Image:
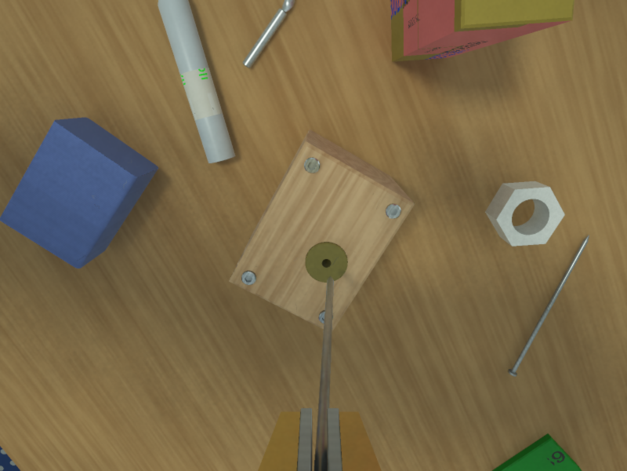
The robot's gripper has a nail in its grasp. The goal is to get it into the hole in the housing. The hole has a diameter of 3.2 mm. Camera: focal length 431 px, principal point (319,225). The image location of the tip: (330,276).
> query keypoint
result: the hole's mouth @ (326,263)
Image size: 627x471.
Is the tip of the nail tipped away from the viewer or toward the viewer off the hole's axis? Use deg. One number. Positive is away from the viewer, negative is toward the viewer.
-2
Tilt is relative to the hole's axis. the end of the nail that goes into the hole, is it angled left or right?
right
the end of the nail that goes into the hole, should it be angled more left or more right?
left
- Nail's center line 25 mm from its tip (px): (328,318)
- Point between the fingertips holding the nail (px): (319,445)
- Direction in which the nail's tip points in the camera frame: [0.05, -0.33, 0.94]
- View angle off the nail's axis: 26 deg
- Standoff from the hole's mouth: 13 mm
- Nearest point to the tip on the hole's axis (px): (327,279)
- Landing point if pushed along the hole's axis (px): (329,261)
